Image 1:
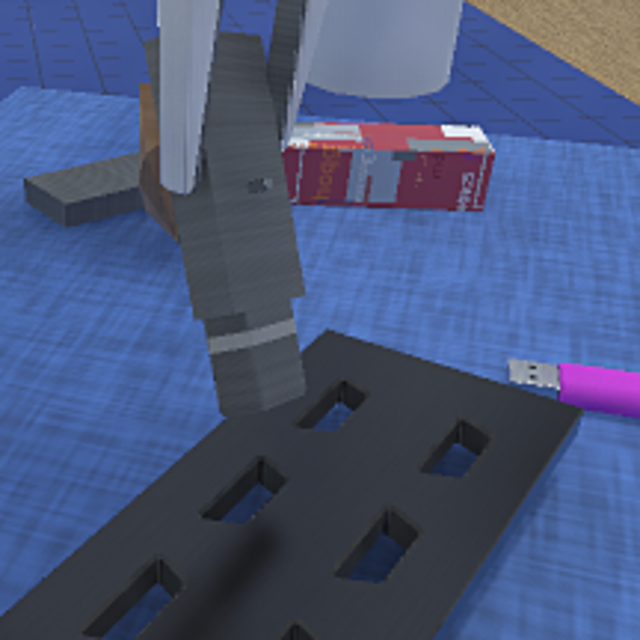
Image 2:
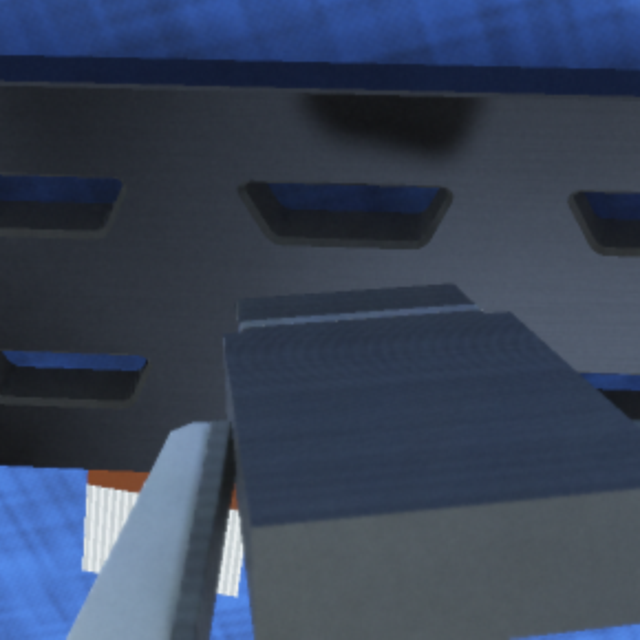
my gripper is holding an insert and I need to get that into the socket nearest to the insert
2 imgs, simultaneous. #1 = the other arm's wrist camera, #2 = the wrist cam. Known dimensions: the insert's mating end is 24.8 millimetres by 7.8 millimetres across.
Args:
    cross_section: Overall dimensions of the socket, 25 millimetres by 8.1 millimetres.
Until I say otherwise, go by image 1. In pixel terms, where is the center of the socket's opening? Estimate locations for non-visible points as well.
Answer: (249, 491)
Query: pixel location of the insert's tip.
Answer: (269, 403)
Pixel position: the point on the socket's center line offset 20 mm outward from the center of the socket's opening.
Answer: (259, 408)
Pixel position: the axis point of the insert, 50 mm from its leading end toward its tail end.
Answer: (223, 146)
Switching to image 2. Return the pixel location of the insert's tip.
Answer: (347, 324)
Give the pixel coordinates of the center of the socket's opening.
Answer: (345, 215)
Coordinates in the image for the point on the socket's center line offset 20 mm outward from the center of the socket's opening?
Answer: (323, 317)
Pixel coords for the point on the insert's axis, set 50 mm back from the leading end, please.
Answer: (426, 468)
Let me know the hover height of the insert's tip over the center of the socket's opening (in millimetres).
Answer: 20.2 mm
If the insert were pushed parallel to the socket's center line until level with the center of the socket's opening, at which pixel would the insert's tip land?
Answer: (367, 221)
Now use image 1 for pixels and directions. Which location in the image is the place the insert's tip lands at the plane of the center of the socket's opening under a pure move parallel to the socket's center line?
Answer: (258, 486)
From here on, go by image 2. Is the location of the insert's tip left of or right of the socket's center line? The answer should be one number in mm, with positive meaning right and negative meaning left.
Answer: 2.8
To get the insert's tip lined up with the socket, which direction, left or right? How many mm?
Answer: Left, 2.8 mm
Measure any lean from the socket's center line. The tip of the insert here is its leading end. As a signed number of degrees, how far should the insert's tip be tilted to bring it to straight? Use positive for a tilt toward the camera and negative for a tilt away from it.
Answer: +28°
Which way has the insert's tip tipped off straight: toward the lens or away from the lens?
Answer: Away from the lens, by 28°.
